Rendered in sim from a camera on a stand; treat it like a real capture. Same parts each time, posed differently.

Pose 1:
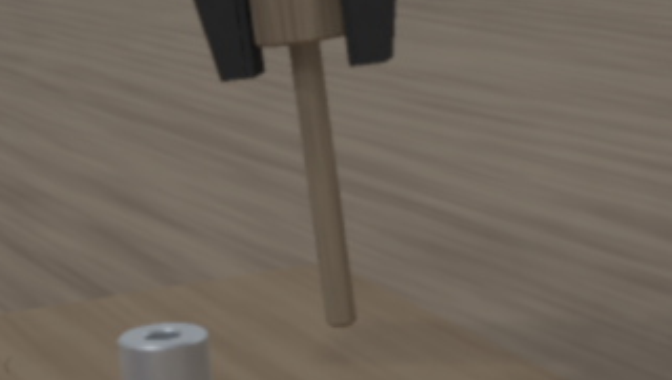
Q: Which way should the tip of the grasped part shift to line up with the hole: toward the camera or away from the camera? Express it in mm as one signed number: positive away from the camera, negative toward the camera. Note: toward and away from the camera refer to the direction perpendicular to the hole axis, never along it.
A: 7.1

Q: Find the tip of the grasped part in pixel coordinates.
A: [342, 325]

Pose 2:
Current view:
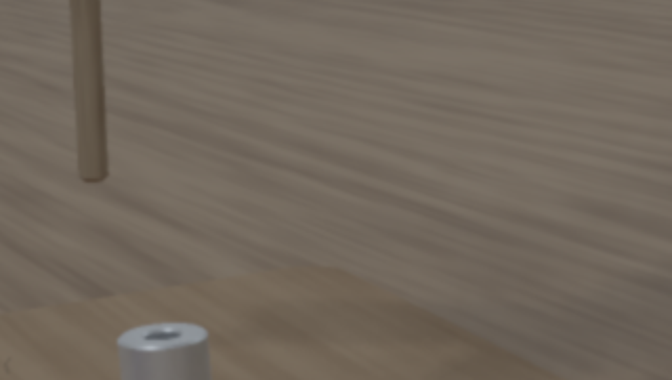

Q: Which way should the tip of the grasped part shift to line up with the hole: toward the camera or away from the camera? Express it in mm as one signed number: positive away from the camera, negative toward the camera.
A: 1.4

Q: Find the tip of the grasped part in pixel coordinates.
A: [93, 180]

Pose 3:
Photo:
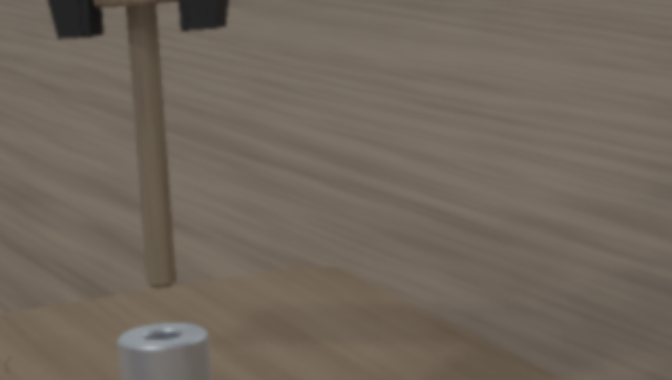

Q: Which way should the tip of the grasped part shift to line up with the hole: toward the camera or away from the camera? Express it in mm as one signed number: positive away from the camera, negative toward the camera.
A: 2.6

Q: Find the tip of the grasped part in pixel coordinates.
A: [161, 286]

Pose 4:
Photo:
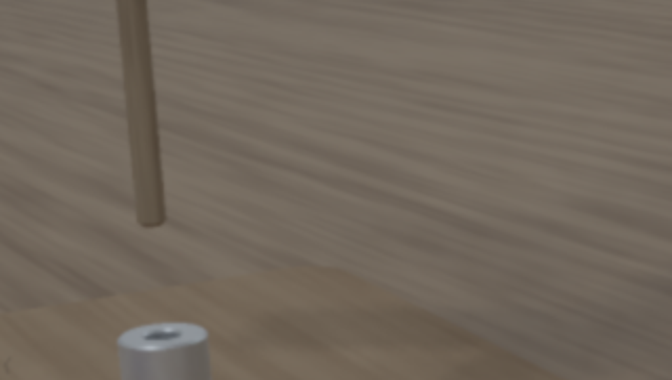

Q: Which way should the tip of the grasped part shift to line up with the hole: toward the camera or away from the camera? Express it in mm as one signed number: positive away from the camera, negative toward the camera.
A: 0.0

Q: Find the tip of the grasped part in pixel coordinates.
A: [152, 225]

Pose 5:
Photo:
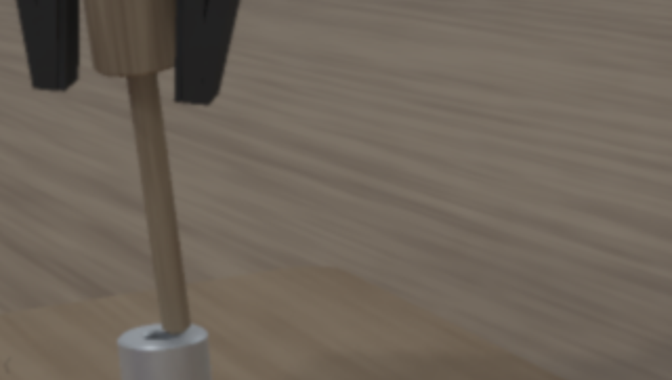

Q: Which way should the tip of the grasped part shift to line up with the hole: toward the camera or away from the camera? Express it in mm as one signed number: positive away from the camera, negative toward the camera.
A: 0.7

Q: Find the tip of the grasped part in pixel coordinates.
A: [177, 330]

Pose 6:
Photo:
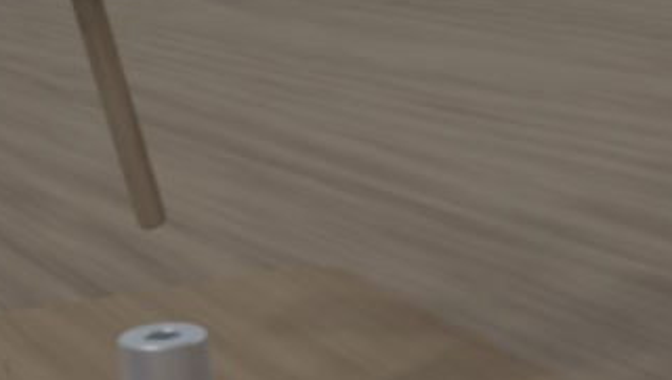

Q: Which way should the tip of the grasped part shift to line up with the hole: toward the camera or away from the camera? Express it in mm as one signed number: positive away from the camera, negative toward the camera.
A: -0.1

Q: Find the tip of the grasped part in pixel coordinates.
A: [153, 225]

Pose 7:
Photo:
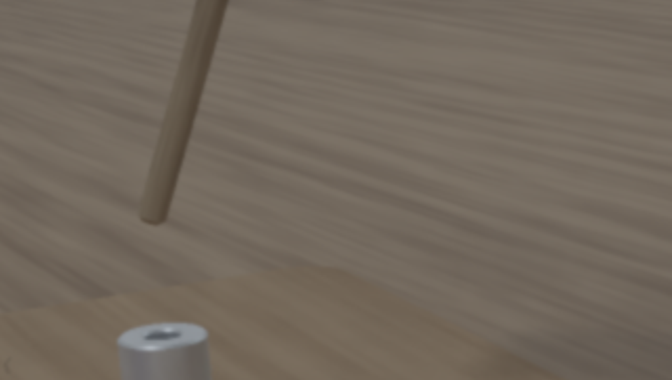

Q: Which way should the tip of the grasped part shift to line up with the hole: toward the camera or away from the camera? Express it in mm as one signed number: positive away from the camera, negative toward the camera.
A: -0.1

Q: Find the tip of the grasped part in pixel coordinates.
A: [150, 221]

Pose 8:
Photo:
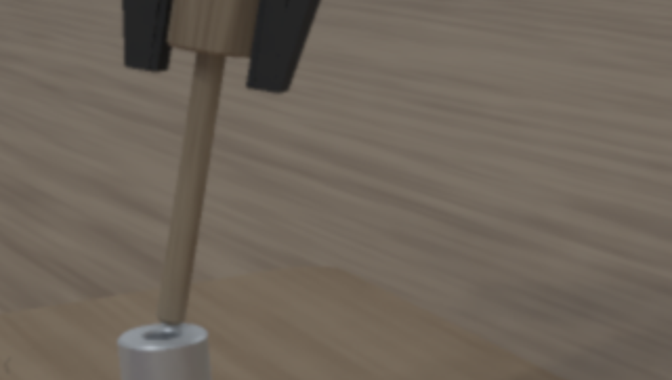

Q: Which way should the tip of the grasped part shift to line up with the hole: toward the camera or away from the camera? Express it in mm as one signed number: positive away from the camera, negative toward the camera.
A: -4.3

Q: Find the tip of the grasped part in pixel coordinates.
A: [169, 323]
